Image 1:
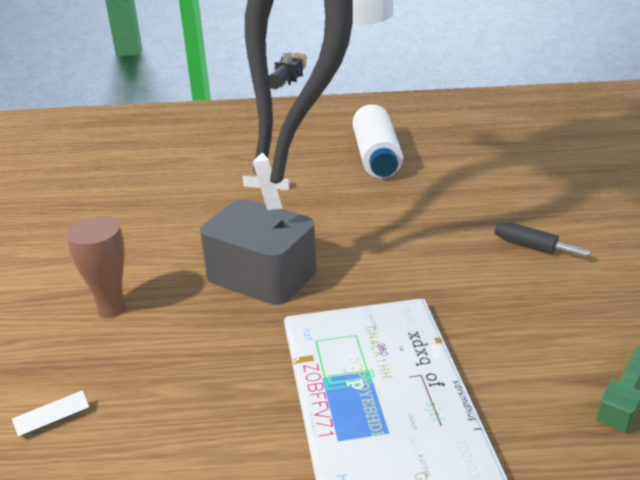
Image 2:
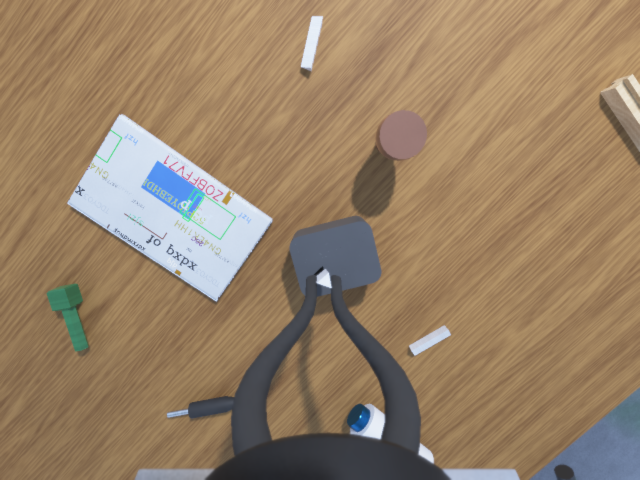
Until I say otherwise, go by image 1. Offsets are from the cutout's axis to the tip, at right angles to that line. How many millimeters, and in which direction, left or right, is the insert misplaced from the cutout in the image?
2.5 mm, left
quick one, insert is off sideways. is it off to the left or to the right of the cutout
to the left
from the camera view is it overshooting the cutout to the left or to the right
to the left
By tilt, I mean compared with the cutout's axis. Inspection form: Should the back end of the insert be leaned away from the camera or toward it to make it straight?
The back end should be leaned 5° away from the camera.
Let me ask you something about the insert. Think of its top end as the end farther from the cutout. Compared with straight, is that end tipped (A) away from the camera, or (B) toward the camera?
B
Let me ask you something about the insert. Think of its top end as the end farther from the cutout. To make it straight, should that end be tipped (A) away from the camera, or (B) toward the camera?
A
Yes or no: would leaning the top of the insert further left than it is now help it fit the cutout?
no
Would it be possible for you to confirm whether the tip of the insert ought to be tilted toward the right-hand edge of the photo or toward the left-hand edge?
It ought to be tilted toward the left-hand edge.
